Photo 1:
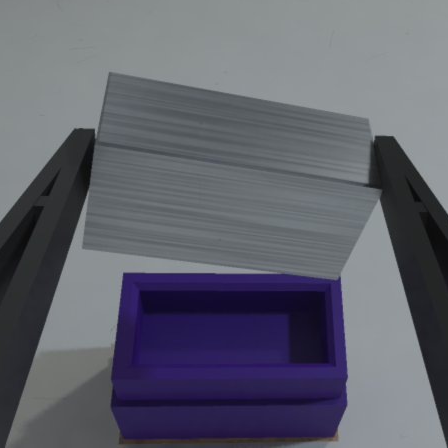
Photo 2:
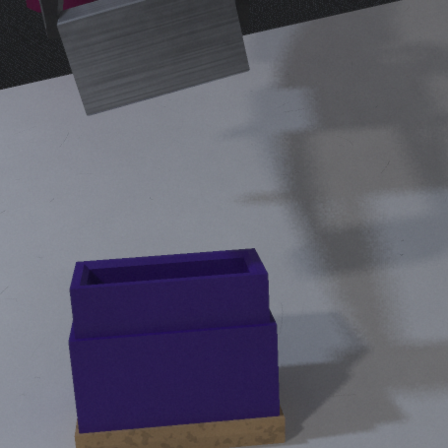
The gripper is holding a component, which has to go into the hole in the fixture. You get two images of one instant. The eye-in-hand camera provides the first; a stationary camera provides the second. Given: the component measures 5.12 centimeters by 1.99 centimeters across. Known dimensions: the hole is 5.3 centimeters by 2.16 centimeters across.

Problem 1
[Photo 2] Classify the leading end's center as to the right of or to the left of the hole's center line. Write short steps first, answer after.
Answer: Leading end at [166, 85], hole at [167, 267]
Gap along the axis ≈ 58.0 mm
Pushed straight in, it lands at [178, 263]
Its miss has a component of 11.2 px to the right
Scale that way ≈ 3.01 px/mm
Offset = 11.2 / 3.01 = 3.7 mm
So: right
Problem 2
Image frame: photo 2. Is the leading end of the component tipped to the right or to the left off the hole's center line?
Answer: right
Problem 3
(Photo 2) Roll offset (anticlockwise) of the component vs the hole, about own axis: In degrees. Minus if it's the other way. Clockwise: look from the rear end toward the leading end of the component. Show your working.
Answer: Across its leading end, its midline runs from [89, 107] to [243, 63]
Matched to the hole, that would run from [89, 107] to [243, 63]
So it's rolled about 0°
So: 0
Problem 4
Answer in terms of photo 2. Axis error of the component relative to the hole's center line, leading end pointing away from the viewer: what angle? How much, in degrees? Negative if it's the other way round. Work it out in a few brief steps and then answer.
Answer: If it were straight, the component would be seen about 86° from end-on
It's seen about 75° from end-on
Its rear end leans 86 - 75 = 11° toward the viewer, so its leading end points away from the viewer
So: 11
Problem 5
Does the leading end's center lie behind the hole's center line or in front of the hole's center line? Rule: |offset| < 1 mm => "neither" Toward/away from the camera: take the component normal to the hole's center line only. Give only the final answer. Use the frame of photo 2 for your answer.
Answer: behind
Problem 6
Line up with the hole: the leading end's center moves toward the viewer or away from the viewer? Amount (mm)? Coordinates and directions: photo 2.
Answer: toward, 4.1 mm
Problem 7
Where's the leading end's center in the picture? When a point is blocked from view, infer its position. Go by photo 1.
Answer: [215, 228]
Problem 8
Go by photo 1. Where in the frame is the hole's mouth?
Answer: [232, 323]
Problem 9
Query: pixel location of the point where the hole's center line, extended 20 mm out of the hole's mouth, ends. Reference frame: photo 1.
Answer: [232, 291]
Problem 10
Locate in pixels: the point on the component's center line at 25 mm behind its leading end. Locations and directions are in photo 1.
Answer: [242, 141]
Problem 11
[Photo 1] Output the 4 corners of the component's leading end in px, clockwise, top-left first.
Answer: [97, 178], [325, 212], [334, 279], [84, 248]
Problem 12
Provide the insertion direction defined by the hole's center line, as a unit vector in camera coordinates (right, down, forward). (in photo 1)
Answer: [-0.09, 0.57, 0.82]
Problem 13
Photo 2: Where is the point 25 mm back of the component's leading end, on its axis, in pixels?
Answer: [144, 4]
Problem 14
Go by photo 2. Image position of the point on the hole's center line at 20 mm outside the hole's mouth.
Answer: [163, 208]
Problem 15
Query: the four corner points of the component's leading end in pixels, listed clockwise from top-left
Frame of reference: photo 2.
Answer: [89, 98], [239, 56], [248, 71], [88, 116]
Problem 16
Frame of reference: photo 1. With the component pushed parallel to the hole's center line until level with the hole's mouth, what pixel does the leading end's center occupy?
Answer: [217, 337]
